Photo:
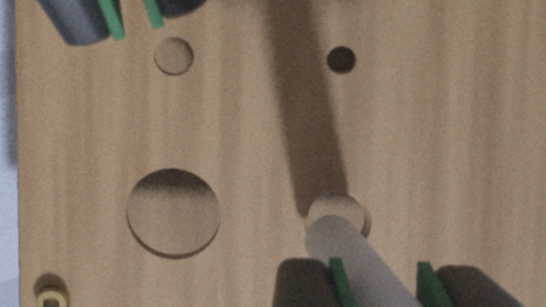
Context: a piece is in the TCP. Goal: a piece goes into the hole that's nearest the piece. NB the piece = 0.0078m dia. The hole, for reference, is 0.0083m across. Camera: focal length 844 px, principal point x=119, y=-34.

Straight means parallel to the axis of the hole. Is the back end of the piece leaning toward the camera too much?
Yes

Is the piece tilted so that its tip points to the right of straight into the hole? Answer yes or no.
no

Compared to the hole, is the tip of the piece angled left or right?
Left.

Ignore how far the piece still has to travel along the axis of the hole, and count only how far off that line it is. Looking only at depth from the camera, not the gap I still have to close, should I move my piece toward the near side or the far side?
Toward the near side.

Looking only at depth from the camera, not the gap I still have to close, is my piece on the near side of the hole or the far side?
It's on the far side.

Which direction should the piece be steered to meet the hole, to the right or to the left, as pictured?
It should be steered to the right.

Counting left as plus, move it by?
-2 mm

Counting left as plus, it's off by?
2 mm
